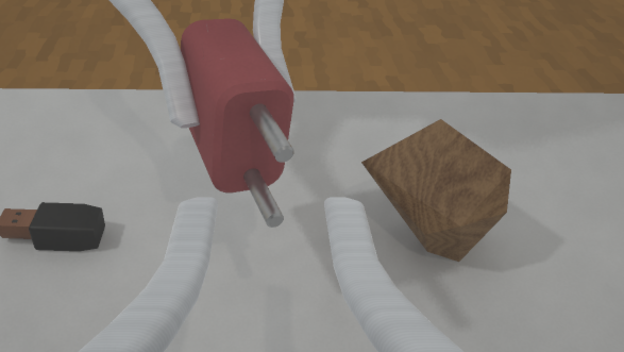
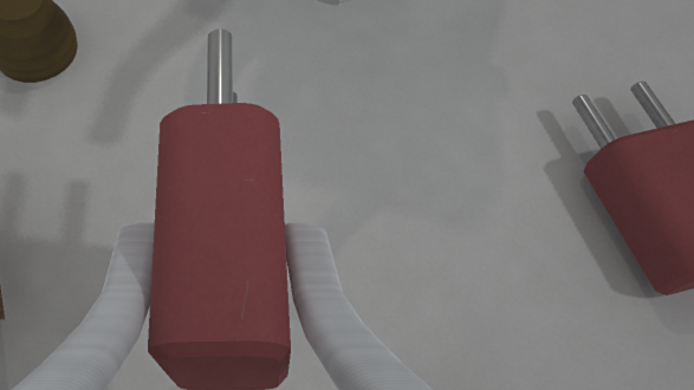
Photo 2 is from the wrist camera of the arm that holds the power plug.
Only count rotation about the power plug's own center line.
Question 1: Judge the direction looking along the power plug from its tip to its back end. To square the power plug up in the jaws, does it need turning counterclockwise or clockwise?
Counterclockwise
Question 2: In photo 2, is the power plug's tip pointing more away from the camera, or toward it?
Away
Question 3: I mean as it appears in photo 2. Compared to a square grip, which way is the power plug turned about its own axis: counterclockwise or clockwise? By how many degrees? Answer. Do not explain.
Counterclockwise, 4.1°
